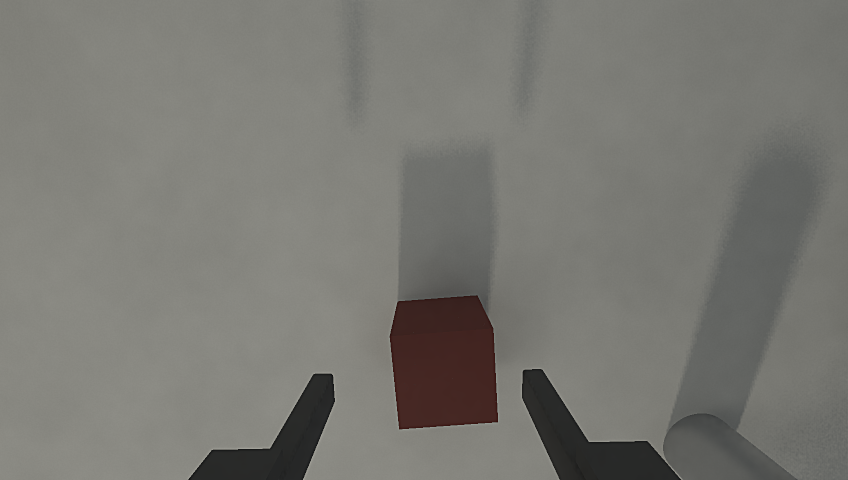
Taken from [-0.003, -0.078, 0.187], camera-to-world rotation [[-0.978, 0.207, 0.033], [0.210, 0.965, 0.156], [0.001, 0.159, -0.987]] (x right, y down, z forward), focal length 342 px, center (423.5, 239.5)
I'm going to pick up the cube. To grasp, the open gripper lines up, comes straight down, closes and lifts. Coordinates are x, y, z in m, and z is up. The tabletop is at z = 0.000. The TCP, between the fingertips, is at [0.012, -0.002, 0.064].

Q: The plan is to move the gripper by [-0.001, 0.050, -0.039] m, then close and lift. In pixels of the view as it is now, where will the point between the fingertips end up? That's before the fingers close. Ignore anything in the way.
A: [449, 427]

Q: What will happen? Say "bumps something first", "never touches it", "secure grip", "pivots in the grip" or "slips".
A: never touches it

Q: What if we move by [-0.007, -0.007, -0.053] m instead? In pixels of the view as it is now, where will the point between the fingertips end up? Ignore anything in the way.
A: [436, 314]

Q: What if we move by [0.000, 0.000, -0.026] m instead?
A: [427, 352]

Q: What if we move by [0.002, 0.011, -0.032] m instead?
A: [428, 368]

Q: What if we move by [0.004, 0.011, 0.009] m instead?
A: [424, 428]

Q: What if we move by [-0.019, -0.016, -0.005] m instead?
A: [465, 332]
